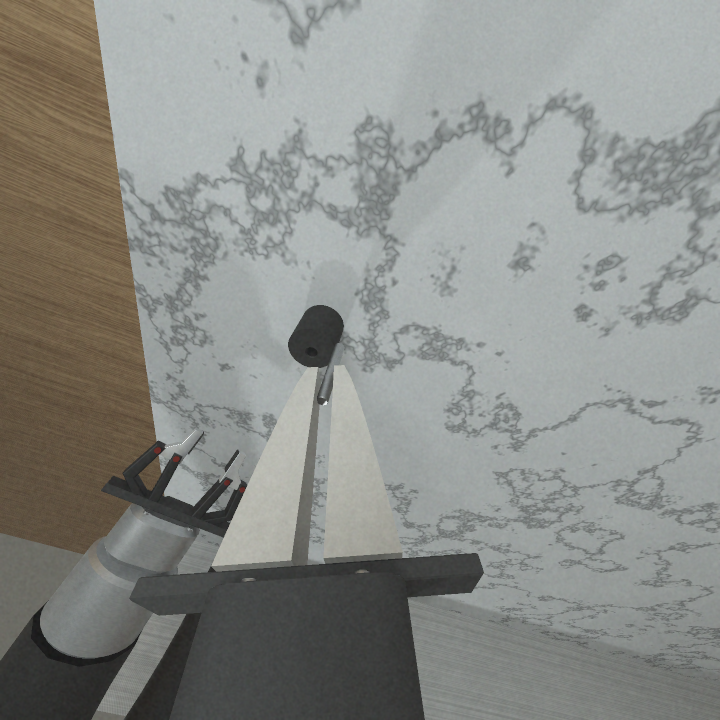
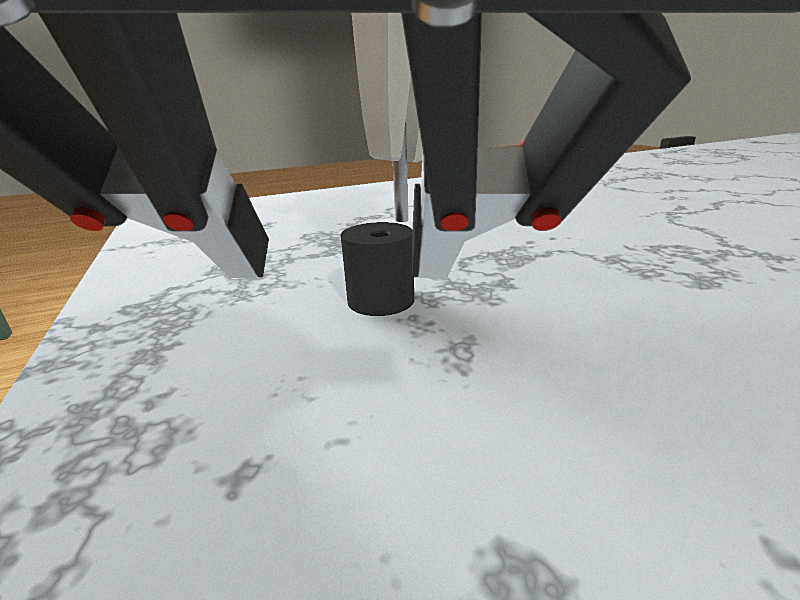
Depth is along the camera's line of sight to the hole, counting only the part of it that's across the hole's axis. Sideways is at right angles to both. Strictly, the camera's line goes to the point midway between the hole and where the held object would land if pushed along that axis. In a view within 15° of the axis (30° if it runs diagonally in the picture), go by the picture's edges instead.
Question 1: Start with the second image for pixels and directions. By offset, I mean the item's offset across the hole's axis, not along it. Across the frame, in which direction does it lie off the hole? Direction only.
right

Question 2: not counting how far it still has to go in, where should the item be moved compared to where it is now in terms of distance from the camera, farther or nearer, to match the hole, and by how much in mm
nearer, 20.3 mm
